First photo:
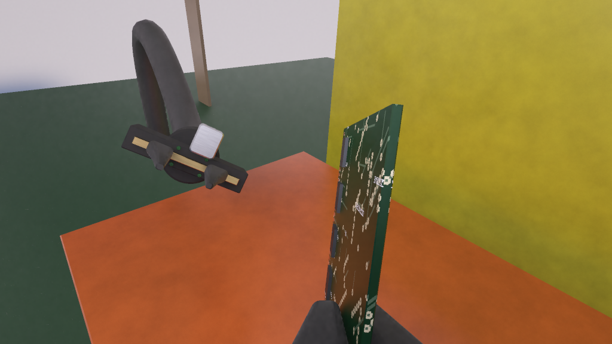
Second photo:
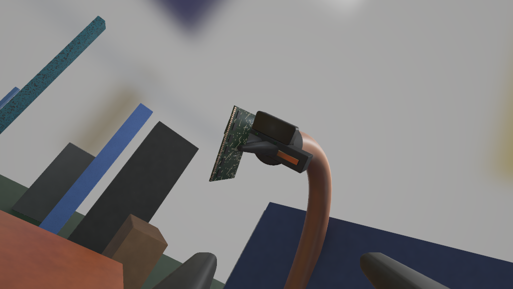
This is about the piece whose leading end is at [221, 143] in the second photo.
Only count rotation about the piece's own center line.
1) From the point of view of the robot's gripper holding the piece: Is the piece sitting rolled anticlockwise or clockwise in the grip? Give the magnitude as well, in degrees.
6.2° clockwise
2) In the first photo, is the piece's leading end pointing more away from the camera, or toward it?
away
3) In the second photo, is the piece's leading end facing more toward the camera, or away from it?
toward
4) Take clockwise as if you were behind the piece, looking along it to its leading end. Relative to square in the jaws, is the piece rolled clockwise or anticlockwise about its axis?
clockwise
